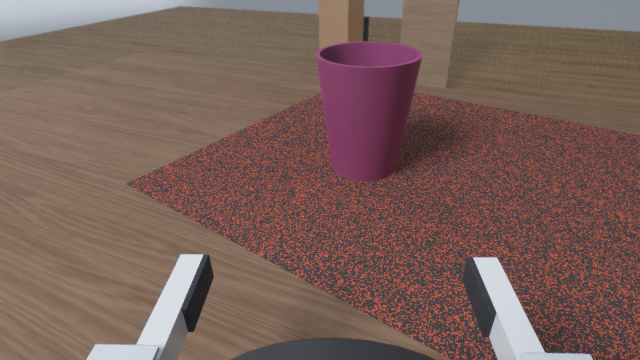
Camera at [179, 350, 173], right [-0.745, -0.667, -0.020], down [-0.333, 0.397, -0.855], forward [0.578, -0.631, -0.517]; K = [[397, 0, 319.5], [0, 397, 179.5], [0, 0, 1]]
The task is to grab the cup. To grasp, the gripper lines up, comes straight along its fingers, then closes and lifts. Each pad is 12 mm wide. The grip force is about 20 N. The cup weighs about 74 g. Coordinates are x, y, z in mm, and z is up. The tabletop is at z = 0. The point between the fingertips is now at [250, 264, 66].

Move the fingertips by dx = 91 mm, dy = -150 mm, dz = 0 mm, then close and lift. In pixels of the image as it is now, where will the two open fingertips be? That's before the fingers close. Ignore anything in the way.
[306, 104] and [434, 103]

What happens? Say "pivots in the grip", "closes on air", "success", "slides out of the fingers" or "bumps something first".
slides out of the fingers
